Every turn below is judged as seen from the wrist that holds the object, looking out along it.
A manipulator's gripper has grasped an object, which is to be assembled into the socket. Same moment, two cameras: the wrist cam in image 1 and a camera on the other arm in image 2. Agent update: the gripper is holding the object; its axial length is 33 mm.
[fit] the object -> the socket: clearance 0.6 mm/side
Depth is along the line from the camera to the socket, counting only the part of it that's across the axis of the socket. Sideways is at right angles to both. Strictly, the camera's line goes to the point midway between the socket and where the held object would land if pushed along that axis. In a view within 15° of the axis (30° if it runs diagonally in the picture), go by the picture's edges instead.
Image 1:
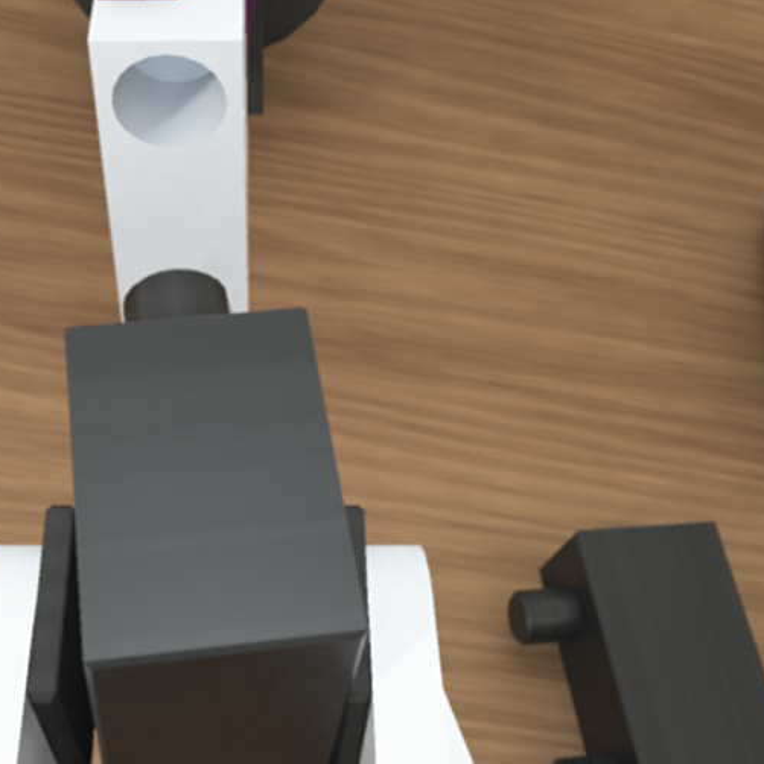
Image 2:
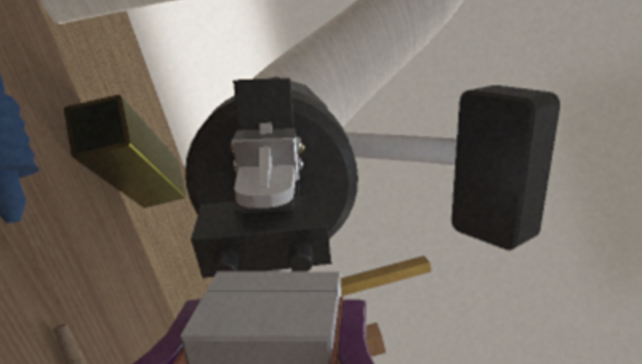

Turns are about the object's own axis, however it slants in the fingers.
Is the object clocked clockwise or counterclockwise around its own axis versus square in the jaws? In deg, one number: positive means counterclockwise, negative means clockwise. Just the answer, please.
-3
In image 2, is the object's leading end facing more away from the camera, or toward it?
toward
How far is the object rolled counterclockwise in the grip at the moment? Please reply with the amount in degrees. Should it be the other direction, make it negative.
-3
